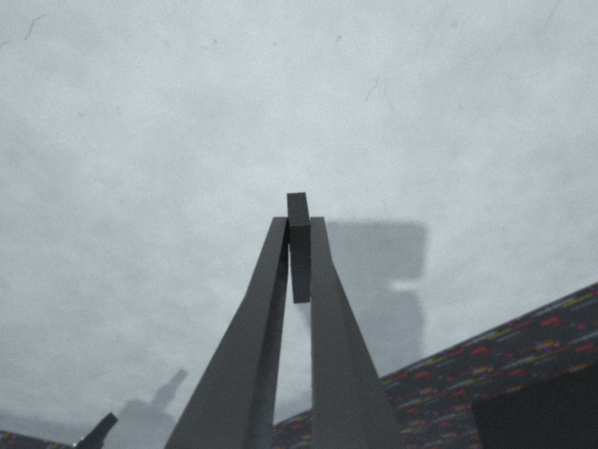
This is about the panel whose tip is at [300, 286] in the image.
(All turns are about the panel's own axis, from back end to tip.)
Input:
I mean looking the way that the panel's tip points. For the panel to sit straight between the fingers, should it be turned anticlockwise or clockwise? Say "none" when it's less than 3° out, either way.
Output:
clockwise
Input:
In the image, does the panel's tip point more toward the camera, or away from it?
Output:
away
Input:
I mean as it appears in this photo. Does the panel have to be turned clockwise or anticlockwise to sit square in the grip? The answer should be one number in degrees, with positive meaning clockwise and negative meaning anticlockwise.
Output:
6
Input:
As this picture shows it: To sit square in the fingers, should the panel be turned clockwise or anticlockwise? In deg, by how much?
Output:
clockwise, 6°
